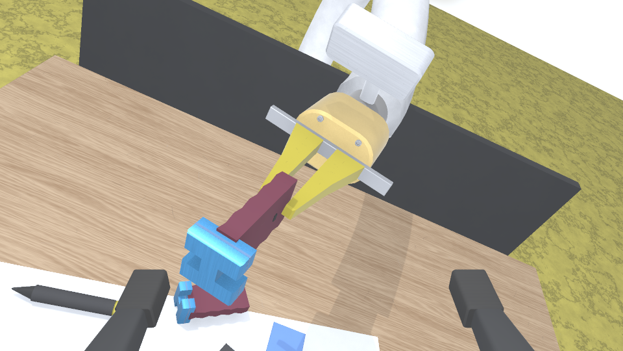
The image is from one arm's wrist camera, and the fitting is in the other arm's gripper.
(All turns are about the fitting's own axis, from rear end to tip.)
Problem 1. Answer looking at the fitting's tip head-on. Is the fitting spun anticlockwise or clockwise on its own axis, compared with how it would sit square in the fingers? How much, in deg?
anticlockwise, 6°

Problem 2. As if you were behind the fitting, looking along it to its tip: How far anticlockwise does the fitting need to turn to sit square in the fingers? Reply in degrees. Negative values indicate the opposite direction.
6

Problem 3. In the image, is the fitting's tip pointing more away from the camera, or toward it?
toward
